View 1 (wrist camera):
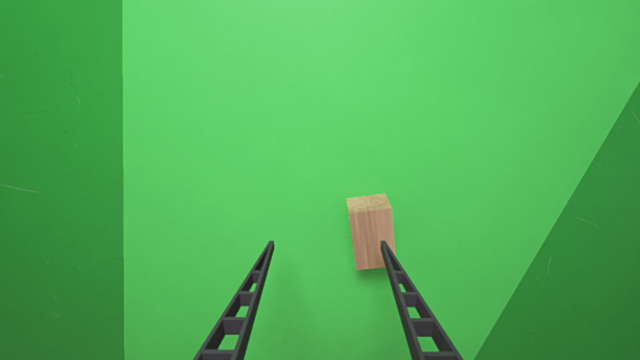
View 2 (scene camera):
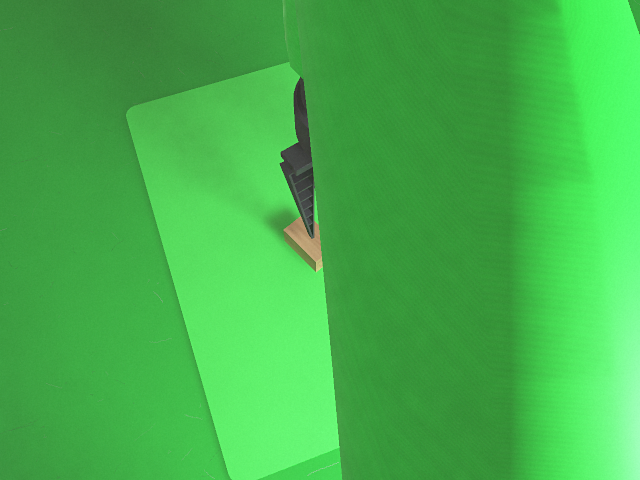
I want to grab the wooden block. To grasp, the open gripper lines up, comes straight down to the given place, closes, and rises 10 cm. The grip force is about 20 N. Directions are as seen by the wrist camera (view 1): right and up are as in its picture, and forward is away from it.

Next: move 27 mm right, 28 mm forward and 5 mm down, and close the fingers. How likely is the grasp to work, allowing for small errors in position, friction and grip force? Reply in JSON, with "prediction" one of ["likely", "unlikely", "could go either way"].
{"prediction": "likely"}

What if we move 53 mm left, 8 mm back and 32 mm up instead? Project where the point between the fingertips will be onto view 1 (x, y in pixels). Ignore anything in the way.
[227, 187]

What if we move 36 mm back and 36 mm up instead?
[329, 180]
